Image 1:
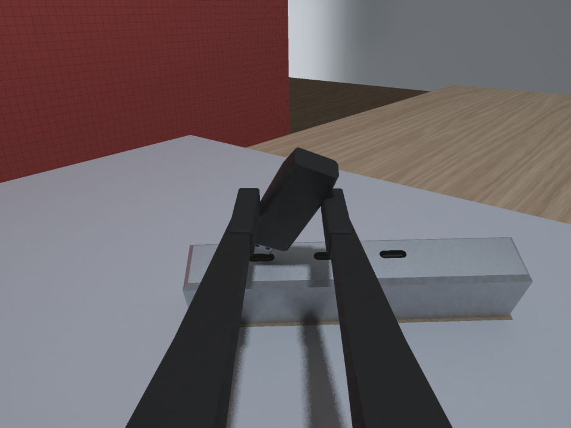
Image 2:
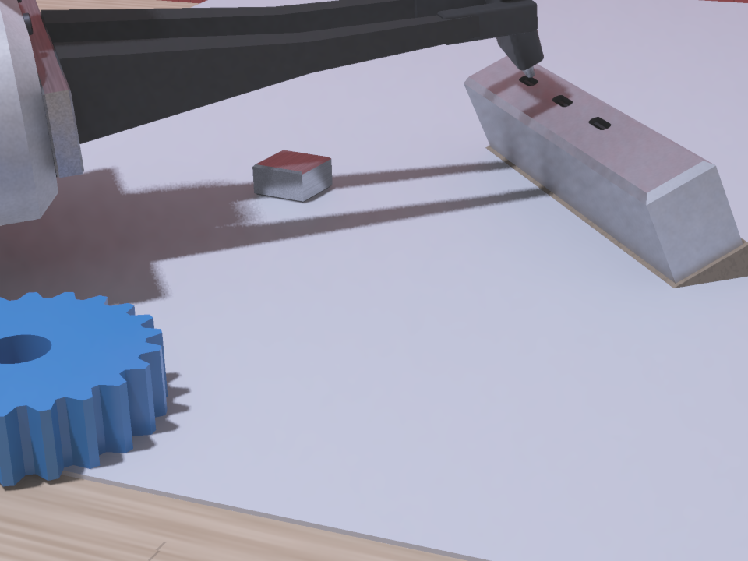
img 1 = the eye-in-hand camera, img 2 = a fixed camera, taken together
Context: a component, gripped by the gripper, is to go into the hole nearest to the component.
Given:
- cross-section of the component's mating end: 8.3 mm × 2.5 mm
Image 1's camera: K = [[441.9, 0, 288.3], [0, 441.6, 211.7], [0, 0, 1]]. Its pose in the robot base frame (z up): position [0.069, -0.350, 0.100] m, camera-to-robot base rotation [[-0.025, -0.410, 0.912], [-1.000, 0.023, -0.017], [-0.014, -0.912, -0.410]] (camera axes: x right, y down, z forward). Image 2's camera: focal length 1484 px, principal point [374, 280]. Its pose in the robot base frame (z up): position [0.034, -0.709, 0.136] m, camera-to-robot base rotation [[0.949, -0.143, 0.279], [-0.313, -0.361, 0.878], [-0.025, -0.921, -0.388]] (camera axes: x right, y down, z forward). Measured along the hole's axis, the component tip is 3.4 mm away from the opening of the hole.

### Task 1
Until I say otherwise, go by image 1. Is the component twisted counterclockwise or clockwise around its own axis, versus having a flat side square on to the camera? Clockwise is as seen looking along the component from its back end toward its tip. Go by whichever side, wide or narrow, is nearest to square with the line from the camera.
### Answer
Counterclockwise

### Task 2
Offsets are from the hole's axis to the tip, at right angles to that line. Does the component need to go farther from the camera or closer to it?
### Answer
Closer to the camera, by 1 mm.

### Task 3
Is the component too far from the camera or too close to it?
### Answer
Too far from the camera, by 1 mm.

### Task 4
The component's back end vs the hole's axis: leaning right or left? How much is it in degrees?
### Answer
Right, 24 deg

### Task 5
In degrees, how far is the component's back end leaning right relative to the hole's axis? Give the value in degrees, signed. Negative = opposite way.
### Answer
24

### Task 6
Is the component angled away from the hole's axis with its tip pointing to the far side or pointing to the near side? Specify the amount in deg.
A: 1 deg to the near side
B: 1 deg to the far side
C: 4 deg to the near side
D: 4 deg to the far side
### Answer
D
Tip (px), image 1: [258, 249]
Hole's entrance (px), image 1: [261, 257]
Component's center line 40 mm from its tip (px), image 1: [313, 167]
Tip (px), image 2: [525, 68]
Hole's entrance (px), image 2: [528, 80]
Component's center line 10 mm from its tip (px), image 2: [519, 43]
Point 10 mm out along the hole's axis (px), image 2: [515, 49]
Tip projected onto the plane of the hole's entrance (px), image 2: [529, 79]
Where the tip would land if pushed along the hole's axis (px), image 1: [259, 255]
